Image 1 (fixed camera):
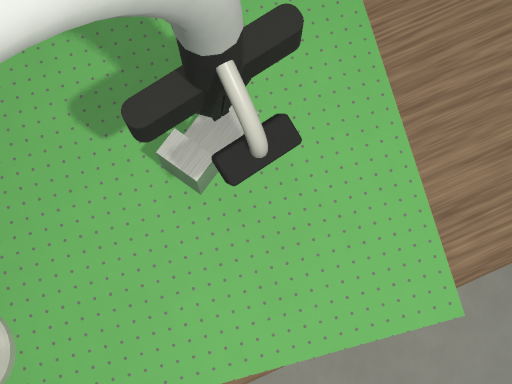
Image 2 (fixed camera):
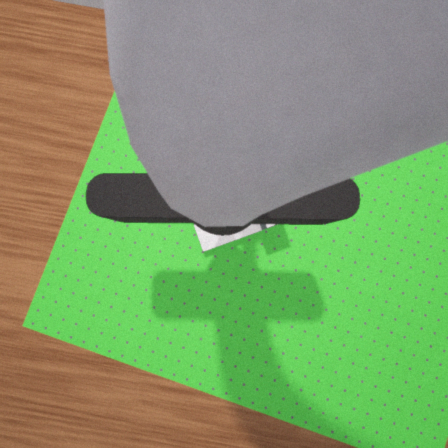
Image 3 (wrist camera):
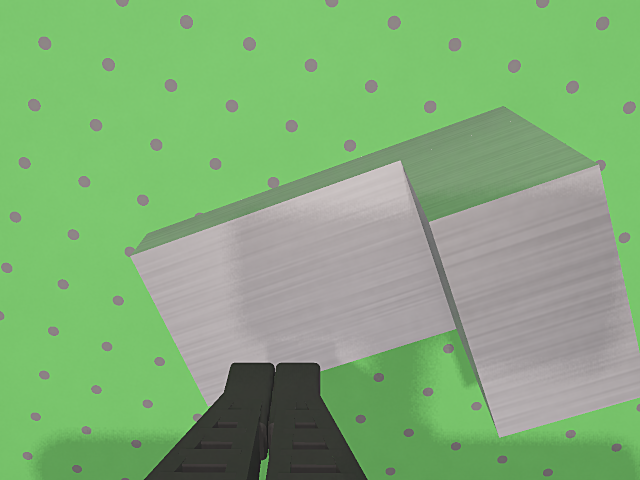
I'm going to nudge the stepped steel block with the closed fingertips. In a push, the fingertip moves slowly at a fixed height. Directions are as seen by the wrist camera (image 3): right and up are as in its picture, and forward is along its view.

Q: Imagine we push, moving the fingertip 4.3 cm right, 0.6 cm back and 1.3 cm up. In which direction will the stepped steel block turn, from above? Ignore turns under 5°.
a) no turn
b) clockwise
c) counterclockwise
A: a

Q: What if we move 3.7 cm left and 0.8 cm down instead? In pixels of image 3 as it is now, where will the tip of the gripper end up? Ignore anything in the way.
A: [78, 420]
